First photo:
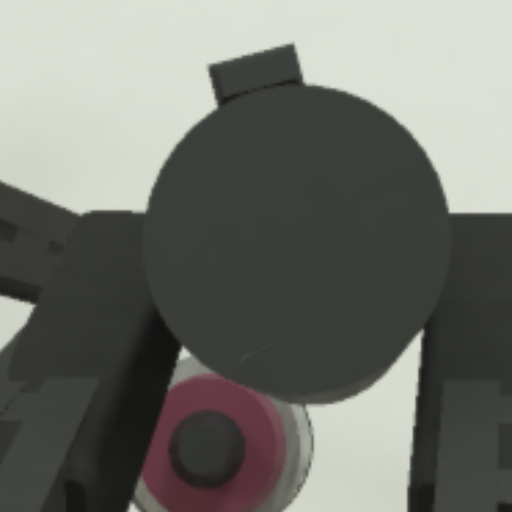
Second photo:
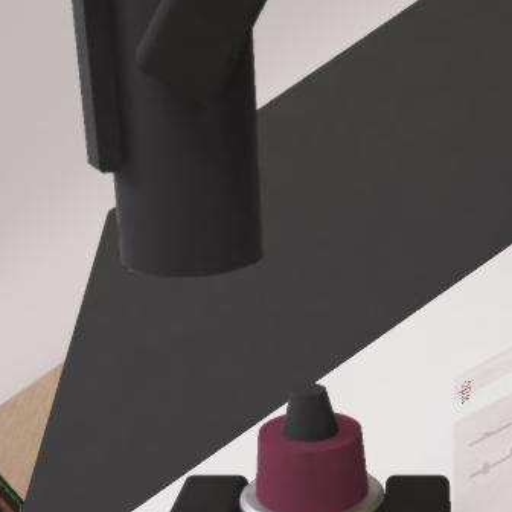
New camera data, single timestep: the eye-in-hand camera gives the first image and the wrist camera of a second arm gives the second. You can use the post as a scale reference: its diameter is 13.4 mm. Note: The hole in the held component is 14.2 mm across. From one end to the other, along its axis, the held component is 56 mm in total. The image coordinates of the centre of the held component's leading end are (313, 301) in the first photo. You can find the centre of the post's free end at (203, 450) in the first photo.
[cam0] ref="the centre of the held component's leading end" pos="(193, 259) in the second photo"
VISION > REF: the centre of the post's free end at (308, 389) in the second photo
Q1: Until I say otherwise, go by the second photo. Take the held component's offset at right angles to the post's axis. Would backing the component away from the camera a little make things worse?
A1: Yes
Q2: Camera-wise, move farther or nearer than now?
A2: Nearer
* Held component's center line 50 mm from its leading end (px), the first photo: (300, 246)
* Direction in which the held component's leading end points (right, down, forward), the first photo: [-0.07, 0.23, 0.97]
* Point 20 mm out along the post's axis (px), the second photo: (302, 217)
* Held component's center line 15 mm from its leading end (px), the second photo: (184, 128)
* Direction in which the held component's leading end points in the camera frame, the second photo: [0.00, 0.94, 0.33]
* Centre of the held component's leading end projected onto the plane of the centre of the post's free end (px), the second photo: (201, 370)
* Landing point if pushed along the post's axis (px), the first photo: (315, 311)
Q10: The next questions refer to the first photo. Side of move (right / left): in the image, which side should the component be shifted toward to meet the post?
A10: Left
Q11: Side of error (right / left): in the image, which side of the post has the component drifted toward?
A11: Right
